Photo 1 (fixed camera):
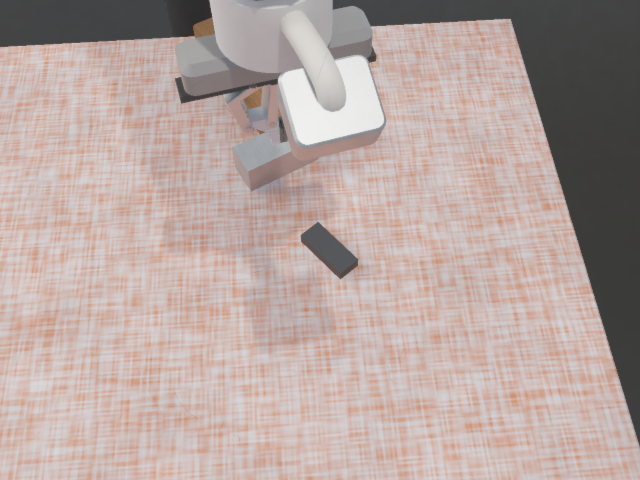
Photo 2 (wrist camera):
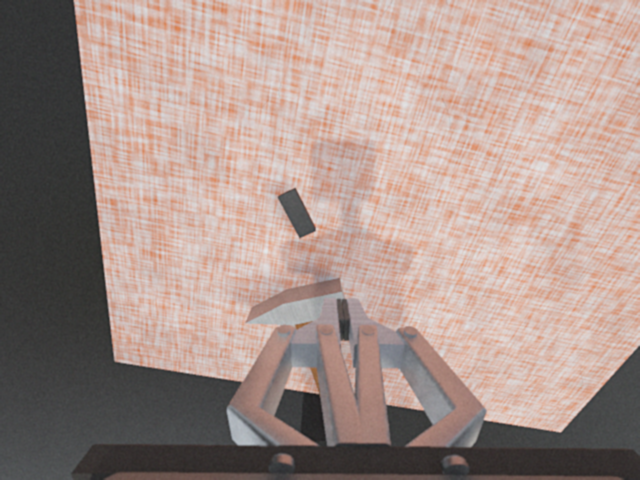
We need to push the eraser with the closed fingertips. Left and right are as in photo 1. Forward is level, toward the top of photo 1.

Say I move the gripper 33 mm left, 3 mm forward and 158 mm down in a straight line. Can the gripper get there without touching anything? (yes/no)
yes
